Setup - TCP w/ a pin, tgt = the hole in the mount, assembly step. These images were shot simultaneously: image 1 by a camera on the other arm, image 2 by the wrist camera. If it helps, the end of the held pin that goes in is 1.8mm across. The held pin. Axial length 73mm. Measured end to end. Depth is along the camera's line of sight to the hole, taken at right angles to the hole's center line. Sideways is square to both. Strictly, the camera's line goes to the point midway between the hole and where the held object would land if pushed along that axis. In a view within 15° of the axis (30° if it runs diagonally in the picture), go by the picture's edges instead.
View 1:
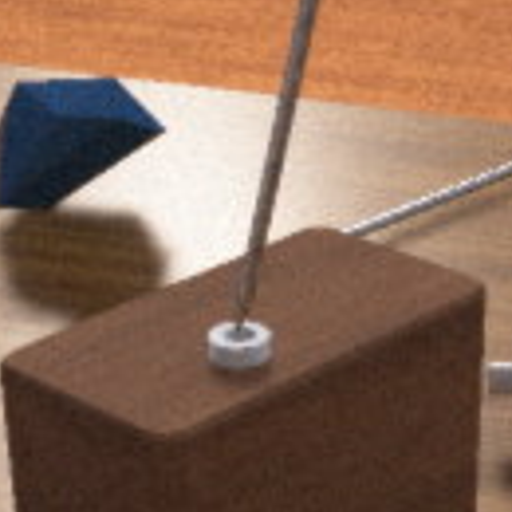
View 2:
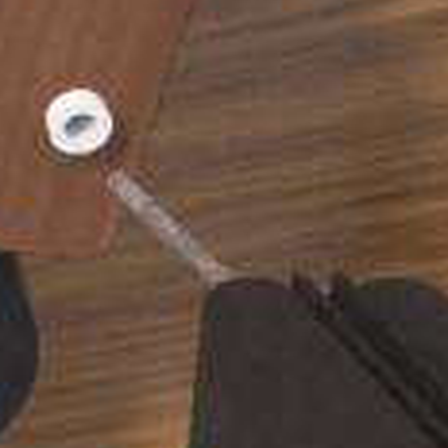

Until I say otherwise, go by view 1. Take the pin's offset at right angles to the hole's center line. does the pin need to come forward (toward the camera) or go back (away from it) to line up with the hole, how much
back, 4.9 mm
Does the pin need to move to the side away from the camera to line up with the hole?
Yes
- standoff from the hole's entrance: 2.5 mm
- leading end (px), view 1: (237, 332)
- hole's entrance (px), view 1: (239, 334)
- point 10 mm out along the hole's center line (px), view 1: (236, 240)
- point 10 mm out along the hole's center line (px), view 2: (99, 186)
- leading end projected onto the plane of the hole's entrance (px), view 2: (105, 160)
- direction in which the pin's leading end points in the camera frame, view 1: [-0.21, 0.92, 0.33]
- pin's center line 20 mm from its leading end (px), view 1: (282, 124)
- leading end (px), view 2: (110, 174)
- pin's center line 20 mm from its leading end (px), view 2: (166, 227)
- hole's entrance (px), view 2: (80, 128)
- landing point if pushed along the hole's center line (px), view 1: (237, 356)
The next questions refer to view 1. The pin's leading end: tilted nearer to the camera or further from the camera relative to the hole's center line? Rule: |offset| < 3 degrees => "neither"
nearer
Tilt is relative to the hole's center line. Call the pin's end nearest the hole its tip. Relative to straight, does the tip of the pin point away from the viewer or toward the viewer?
toward
